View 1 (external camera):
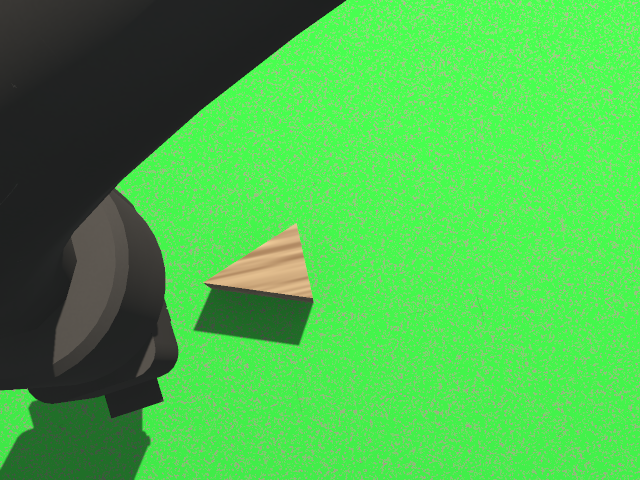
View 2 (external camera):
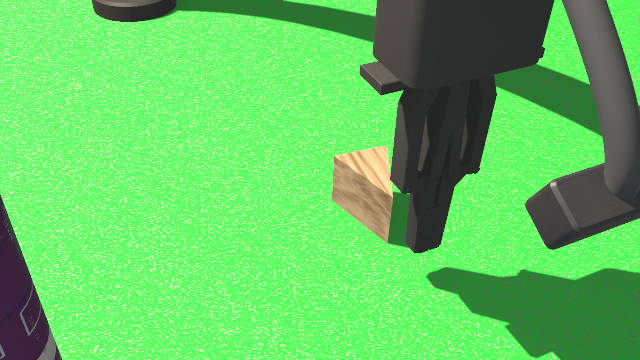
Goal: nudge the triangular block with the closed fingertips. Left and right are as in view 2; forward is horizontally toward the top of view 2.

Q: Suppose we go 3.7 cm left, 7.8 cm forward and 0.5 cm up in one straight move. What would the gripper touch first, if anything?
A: The triangular block
